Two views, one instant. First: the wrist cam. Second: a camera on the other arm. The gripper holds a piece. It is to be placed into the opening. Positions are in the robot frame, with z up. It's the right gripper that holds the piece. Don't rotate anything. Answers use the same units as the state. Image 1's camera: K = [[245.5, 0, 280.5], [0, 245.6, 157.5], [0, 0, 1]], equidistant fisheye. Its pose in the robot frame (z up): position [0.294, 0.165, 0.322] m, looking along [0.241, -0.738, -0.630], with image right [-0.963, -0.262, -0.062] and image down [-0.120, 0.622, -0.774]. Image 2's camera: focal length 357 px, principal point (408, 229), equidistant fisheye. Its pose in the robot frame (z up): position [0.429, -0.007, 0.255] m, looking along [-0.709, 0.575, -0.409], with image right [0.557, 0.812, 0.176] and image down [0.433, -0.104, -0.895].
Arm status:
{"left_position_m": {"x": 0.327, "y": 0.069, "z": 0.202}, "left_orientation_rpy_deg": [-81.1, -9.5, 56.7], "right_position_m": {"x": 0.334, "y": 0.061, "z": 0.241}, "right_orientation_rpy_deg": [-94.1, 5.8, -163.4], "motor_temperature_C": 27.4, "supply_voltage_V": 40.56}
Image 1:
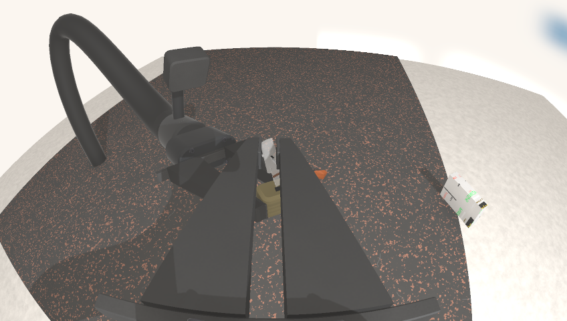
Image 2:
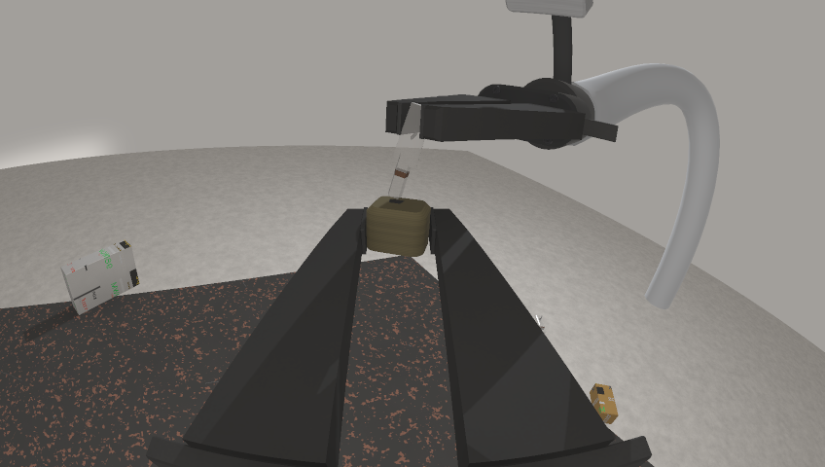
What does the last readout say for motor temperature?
27.4 C
